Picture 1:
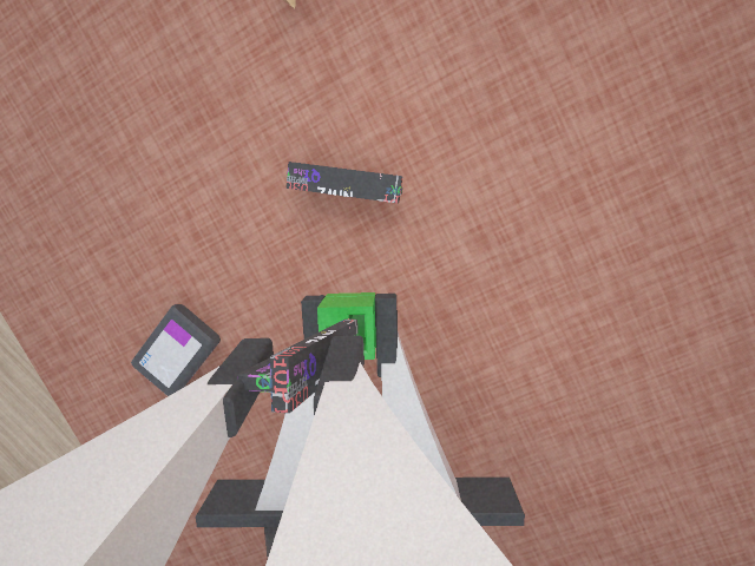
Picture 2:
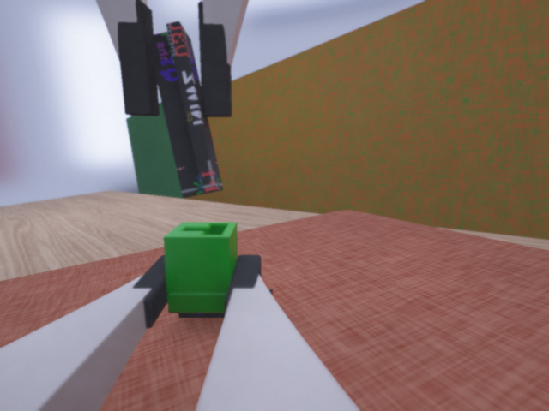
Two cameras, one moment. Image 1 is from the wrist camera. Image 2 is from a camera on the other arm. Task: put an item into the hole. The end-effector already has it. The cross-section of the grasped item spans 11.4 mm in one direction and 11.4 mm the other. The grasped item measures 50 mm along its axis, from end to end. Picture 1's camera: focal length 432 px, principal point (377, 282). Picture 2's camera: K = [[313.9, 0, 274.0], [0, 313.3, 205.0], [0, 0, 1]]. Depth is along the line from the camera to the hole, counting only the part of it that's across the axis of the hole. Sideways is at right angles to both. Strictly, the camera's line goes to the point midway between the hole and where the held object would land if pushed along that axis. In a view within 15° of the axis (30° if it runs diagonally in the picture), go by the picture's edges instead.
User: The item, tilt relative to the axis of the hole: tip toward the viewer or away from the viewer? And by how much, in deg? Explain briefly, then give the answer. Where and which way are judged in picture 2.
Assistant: If it were straight, the item would be seen about 82° from end-on
It's seen about 91° from end-on
Its rear end leans 91 - 82 = 9° away from the viewer, so its tip points toward the viewer
So: Toward, 9 deg
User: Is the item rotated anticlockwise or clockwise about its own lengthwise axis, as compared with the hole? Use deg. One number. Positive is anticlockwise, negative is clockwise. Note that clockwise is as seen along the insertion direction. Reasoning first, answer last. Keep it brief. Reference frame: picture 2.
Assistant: Across its tip, its midline runs from (184, 197) to (220, 190)
Matched to the hole, that would run from (184, 197) to (220, 190)
So it's rolled about 0°
So: 0
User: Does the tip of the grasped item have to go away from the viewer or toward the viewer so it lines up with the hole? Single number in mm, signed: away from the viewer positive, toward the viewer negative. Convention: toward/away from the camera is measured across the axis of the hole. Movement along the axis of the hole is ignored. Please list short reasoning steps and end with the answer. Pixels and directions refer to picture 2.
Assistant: Picture 2: tip at (202, 194), hole at (203, 228)
Picture 1: tip at (340, 336), hole at (346, 333)
Let g be the gap along the axis, d the offset away from picture 2's camera, and s the offset to the right in picture 2
s ≈ 0.0 mm
In picture 2 it looks 10.9 mm out along the axis: 0.97 g + 0.25 d = 10.9
In picture 1 it looks 1.4 mm out along the axis: 0.31 g - 0.78 d - 0.54 s = 1.4
Solving: g = 10.6 mm, d = 2.4 mm
So: -2.4
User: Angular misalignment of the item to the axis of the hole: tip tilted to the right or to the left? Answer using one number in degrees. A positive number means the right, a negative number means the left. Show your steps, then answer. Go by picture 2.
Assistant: Tip at (202, 194)
30 mm back along its center line: (181, 98)
If it were straight, that would be at (198, 94)
The difference has a component of 17.5 px to the left
At about 3.43 px/mm, that's 17.5 / 3.43 = 5.1 mm
Its rear end leans asin(5.1 / 30) = 10° that way, so its tip points to the right
So: 10
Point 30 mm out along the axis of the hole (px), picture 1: (334, 366)
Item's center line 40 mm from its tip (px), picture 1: (283, 371)
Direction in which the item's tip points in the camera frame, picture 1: [0.24, -0.07, 0.97]
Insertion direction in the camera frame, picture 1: [0.03, -0.18, 0.98]
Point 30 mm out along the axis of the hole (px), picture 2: (199, 130)
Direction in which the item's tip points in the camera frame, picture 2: [0.20, 0.98, 0.07]
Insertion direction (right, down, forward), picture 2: [0.00, 0.98, 0.18]
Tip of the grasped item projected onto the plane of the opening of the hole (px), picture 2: (203, 227)
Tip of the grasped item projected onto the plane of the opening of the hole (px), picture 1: (344, 327)
